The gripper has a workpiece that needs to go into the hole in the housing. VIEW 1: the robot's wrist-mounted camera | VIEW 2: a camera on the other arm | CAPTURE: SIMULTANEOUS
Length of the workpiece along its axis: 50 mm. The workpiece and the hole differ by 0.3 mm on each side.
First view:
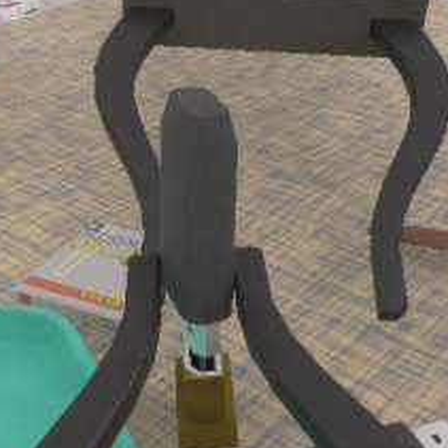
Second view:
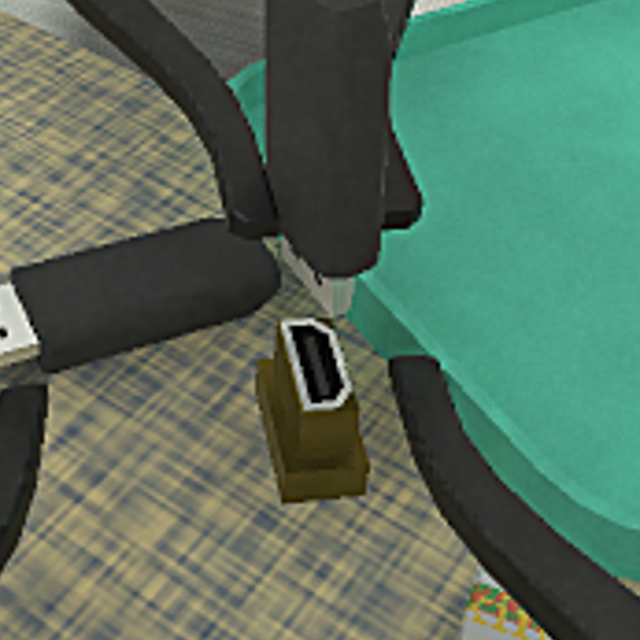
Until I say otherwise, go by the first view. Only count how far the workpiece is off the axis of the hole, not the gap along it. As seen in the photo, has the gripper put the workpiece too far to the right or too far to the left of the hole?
It has put it too far to the left.
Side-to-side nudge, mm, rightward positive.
1.1 mm
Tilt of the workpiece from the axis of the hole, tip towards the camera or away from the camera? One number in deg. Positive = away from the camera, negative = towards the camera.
0
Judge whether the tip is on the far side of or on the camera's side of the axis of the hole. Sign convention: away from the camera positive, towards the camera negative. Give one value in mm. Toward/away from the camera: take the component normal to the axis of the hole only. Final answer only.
-7.1
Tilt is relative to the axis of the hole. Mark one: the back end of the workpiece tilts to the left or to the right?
right
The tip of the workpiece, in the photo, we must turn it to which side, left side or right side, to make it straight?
right
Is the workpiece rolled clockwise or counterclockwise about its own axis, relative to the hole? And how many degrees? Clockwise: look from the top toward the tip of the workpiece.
Counterclockwise, 18 degrees
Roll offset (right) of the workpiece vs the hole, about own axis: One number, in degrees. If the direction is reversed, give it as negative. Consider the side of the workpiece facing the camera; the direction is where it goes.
+18
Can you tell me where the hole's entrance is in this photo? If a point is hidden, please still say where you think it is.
(201, 348)
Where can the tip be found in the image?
(195, 336)
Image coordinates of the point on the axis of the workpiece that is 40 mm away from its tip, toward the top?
(197, 150)
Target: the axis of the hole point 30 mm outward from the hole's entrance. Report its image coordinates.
(192, 221)
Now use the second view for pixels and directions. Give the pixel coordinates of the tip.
(319, 282)
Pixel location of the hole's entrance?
(317, 362)
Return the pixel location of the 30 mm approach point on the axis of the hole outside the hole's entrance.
(339, 196)
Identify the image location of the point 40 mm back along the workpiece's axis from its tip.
(326, 45)
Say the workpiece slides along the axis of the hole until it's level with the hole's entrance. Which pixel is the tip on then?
(314, 325)
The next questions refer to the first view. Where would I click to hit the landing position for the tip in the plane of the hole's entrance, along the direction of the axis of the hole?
(197, 371)
